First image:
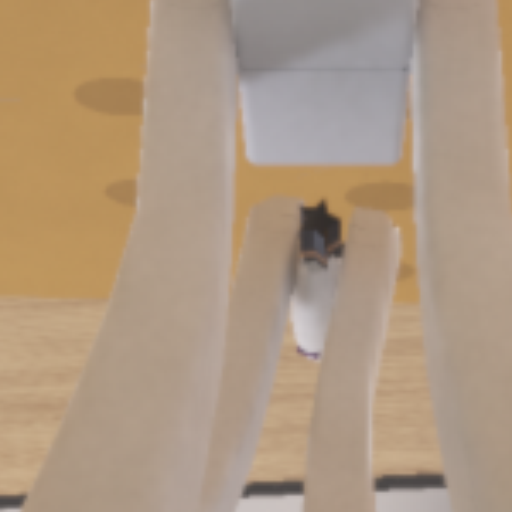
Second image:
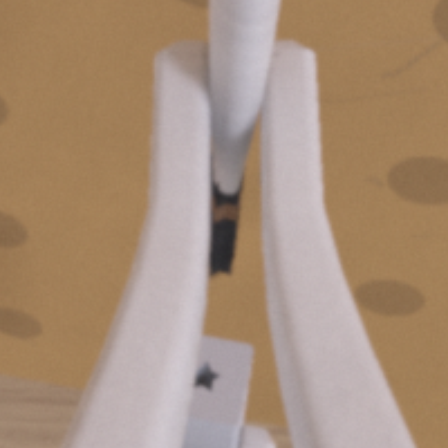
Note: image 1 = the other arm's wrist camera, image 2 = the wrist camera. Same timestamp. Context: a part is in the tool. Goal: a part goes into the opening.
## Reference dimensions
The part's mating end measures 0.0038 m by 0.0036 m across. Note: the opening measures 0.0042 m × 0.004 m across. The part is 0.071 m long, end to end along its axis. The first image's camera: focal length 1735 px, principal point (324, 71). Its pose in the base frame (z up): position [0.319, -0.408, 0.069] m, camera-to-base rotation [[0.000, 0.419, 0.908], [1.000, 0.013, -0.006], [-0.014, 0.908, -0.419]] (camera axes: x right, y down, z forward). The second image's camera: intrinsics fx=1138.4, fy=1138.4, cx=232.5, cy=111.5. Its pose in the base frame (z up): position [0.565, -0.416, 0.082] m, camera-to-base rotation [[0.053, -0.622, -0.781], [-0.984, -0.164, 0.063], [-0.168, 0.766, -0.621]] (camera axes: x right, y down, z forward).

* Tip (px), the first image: (317, 218)
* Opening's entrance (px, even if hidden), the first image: (324, 92)
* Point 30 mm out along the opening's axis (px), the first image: (324, 239)
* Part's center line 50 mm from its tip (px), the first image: (322, 313)
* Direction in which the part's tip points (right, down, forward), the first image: [-0.01, -0.30, -0.95]
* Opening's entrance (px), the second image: (204, 376)
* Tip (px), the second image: (218, 264)
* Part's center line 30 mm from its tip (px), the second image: (238, 55)
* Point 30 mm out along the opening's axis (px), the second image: (212, 257)
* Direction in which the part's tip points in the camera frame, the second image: [-0.07, 0.72, 0.69]
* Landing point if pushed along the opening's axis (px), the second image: (209, 371)
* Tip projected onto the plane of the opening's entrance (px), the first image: (316, 81)

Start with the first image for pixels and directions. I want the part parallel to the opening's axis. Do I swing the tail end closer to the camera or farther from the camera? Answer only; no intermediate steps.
Closer

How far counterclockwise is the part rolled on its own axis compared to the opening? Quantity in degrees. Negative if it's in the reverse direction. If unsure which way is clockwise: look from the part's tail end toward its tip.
19

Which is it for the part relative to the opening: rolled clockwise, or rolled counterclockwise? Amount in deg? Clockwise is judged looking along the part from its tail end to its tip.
Counterclockwise, 19°
